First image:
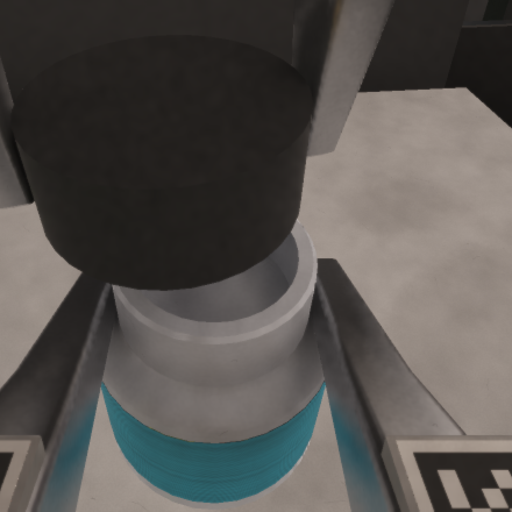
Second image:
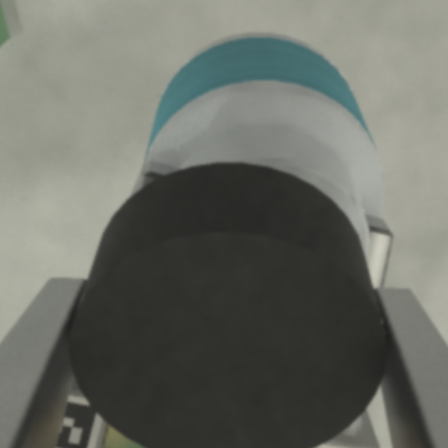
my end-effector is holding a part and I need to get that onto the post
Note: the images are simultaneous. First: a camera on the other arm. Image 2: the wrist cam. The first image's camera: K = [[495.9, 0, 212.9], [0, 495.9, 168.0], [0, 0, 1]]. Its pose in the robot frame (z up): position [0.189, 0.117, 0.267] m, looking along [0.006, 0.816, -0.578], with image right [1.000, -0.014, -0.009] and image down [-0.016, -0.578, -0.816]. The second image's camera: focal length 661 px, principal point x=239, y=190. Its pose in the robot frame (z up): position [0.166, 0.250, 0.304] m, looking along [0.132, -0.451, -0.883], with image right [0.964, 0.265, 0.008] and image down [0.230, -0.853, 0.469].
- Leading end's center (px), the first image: x=172, y=188
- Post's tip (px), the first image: x=213, y=249
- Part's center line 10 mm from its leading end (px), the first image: x=168, y=142
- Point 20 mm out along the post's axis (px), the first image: x=213, y=166
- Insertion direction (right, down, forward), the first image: [0.00, 0.79, 0.61]
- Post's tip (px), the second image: x=265, y=252
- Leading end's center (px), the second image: x=230, y=280
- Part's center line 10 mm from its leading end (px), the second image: x=229, y=320
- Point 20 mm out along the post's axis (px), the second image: x=270, y=324
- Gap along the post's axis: 13 mm
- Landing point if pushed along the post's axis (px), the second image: x=230, y=234
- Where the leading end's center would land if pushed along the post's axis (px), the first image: x=175, y=242

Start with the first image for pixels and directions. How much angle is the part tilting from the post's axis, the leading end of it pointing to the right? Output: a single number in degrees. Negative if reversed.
1

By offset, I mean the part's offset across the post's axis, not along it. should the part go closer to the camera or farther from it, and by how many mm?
closer to the camera, 2 mm

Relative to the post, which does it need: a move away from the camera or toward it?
toward

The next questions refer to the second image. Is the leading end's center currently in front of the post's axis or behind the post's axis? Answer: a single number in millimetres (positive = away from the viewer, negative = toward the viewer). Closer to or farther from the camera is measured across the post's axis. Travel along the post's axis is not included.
-4

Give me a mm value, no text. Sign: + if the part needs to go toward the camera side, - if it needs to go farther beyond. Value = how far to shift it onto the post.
-4
